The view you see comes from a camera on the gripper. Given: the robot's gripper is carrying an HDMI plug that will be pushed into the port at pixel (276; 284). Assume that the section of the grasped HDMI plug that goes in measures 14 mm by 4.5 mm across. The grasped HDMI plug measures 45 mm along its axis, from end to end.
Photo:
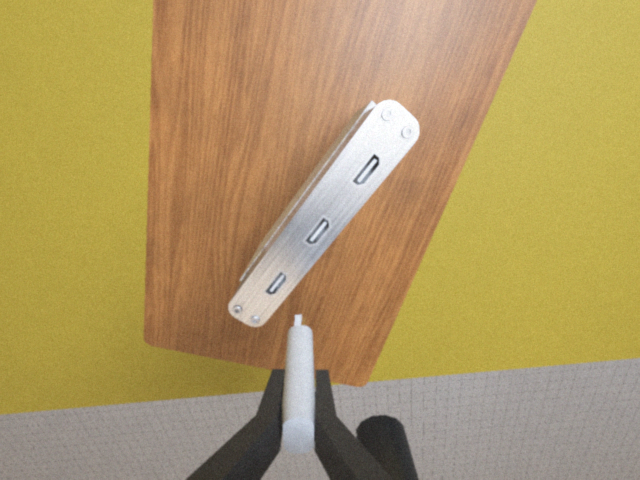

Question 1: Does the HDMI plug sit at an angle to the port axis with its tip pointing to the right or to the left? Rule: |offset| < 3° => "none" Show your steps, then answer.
Tip at [300, 326]
30 mm back along its center line: [299, 389]
If it were straight, that would be at [294, 386]
The difference has a component of 6.1 px to the right
At about 2.94 px/mm, that's 6.1 / 2.94 = 2.1 mm
Its back end leans asin(2.1 / 30) = 4° that way, so its tip points to the left
=> Left
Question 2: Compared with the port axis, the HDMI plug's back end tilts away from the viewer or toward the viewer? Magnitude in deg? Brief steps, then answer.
If it were straight, the HDMI plug would be seen about 39° from end-on
It's seen about 42° from end-on
Its back end leans 42 - 39 = 3° away from the viewer, so its tip points toward the viewer
=> Away, 3°
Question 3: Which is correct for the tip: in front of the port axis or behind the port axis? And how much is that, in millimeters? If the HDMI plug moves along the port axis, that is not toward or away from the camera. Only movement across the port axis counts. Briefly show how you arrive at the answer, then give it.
Tip at [300, 326], port at [276, 284]
Gap along the axis ≈ 19.7 mm
Pushed straight in, it lands at [303, 301]
Its miss has a component of 11.9 px away from the viewer
Scale that way ≈ 1.7 px/mm
Offset = 11.9 / 1.7 = 7.0 mm
=> Behind, 7.0 mm
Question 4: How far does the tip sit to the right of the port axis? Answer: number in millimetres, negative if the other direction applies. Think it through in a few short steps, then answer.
Tip at [300, 326], port at [276, 284]
Gap along the axis ≈ 19.7 mm
Pushed straight in, it lands at [303, 301]
Its miss has a component of 29.5 px to the right
Scale that way ≈ 1.99 px/mm
Offset = 29.5 / 1.99 = 14.8 mm
=> +14.8
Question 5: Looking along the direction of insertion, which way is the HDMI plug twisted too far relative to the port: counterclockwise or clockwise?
counterclockwise
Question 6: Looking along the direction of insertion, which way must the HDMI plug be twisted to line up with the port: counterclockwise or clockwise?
clockwise
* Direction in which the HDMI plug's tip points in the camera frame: [-0.05, -0.41, 0.91]
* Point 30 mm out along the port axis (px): [264, 323]
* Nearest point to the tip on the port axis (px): [269, 308]
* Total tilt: 5°
